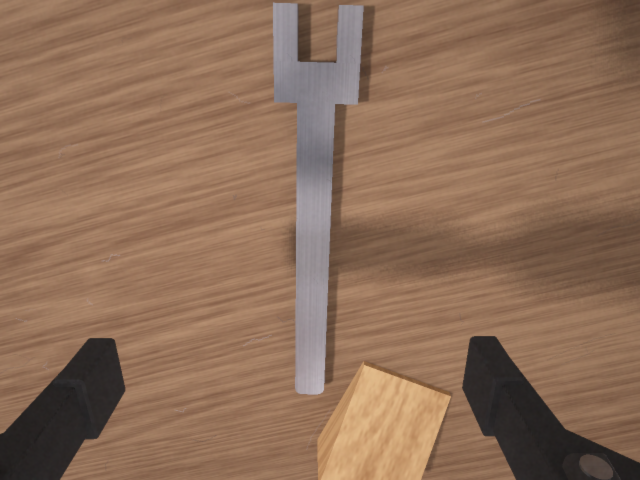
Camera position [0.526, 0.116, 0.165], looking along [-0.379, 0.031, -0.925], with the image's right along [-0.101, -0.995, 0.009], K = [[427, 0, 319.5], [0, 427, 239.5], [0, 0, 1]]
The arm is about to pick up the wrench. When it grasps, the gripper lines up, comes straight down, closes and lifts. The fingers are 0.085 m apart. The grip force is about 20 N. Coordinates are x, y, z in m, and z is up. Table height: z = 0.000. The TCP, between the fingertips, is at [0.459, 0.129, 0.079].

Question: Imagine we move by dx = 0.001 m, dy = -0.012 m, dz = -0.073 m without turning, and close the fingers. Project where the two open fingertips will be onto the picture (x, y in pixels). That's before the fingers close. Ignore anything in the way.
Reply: [225, 241] and [435, 240]

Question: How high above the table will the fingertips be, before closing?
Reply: 0.005 m

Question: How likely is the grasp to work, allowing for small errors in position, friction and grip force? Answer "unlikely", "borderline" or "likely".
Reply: borderline

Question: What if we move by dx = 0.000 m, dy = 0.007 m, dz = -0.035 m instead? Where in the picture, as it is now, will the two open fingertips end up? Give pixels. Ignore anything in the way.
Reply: [144, 296] and [407, 295]

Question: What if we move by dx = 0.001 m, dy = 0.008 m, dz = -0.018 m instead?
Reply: [119, 323] and [415, 321]
